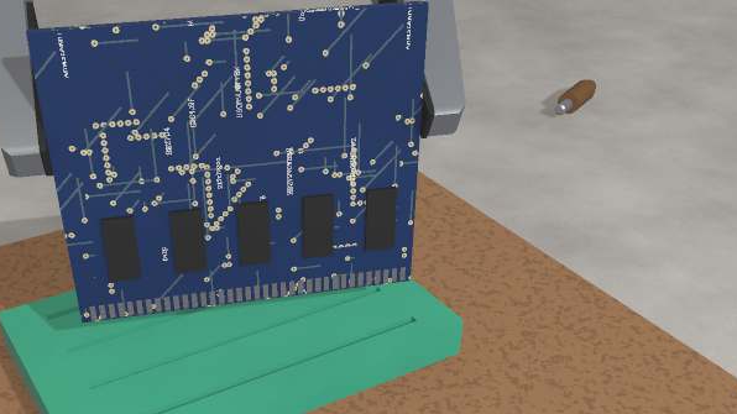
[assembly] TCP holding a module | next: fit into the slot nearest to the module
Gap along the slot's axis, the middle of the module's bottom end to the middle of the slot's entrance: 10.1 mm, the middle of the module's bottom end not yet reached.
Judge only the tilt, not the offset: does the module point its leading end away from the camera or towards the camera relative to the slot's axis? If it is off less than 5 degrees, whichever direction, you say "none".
none

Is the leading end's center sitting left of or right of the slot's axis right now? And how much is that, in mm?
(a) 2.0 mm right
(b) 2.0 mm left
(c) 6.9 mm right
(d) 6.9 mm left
a

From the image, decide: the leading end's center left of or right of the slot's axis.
Right

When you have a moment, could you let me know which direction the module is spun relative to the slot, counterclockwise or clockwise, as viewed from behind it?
Clockwise

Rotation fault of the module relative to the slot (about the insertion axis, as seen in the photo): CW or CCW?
CW

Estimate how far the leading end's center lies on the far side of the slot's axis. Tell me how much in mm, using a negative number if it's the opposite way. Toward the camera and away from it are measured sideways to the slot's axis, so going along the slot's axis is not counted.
-0.9

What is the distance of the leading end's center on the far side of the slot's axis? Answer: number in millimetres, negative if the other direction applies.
-0.9

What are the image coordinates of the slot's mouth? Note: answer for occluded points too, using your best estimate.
(244, 334)

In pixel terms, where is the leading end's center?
(250, 299)

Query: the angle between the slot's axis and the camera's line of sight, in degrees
54 degrees

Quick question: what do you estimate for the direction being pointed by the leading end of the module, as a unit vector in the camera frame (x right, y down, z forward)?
[0.01, 0.81, 0.59]

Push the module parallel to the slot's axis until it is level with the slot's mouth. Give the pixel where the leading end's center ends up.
(253, 335)
